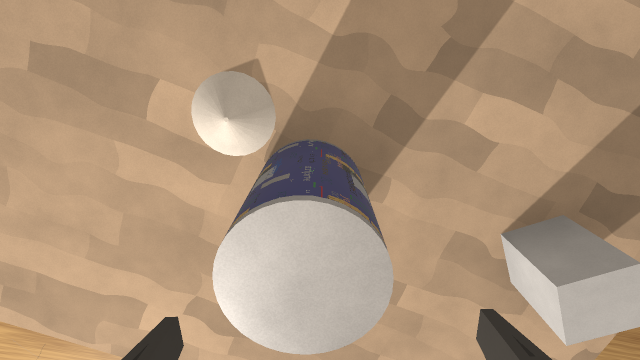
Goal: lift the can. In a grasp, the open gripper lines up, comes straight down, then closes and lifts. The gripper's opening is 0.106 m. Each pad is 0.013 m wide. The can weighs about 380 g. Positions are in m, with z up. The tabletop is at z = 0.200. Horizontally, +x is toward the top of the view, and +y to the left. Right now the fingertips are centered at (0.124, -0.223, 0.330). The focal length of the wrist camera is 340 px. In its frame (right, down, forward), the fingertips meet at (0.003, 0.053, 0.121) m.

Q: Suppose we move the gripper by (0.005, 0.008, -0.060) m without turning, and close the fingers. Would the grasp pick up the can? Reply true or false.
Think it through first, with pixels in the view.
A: Open fingertips: (208, 238) and (412, 232)
Their height above the table: 0.070 m
Way in: clear.
The fingers overlap it by 0.040 m from their tips.
Width at the pads: 0.073 m
Once gripped, the pads press on it head-on.
Weight: about 380 g
Center of mass: (307, 224), 0.001 m horizontally from the middle of where it's gripped
The pads can hold that.
Answer: true

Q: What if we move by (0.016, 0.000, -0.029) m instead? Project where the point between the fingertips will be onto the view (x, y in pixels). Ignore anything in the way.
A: (327, 246)

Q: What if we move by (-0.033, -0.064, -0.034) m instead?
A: (460, 332)
